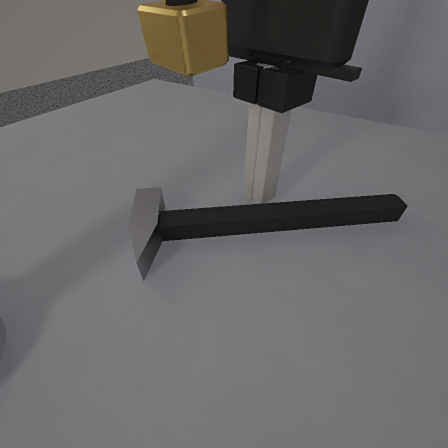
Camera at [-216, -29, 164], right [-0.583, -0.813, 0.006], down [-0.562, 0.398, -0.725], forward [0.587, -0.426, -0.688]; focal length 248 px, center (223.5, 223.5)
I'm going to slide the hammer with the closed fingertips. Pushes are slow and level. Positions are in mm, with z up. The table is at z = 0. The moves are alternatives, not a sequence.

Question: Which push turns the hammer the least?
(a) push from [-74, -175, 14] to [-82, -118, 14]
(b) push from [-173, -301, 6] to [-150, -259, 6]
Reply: (b)

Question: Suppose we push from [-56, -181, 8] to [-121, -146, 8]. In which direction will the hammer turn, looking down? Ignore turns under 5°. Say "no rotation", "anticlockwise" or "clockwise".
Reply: clockwise

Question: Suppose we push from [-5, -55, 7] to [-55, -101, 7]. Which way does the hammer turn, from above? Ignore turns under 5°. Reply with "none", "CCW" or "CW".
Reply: CW

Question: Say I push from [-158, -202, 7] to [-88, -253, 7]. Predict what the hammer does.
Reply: It slides, and turns counterclockwise by about 25° (seen from above).

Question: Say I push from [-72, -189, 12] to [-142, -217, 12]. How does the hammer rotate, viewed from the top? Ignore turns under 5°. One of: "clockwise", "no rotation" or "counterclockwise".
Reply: clockwise

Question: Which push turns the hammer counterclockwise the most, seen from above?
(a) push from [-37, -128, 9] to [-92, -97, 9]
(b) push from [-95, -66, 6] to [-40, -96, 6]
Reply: (b)

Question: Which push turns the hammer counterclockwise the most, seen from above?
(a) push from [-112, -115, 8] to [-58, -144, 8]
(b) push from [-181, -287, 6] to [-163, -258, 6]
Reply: (a)
